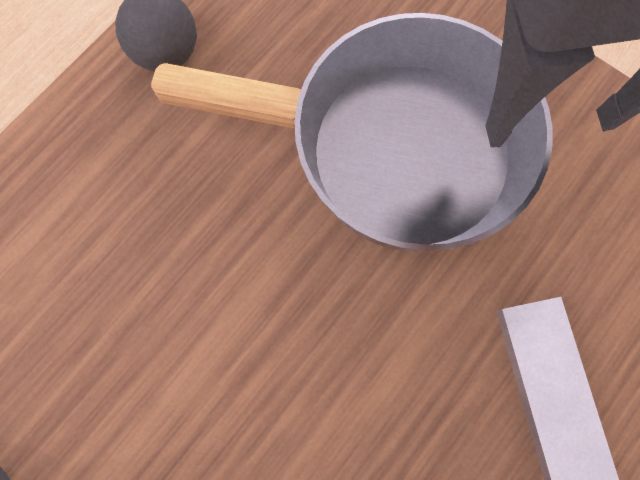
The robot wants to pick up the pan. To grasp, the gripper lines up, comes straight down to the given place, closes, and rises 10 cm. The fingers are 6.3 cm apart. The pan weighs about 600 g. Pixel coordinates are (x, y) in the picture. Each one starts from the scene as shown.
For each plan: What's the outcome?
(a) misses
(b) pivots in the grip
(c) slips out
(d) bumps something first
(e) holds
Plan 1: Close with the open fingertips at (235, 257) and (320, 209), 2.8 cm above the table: d
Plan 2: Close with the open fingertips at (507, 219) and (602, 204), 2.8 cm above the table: d
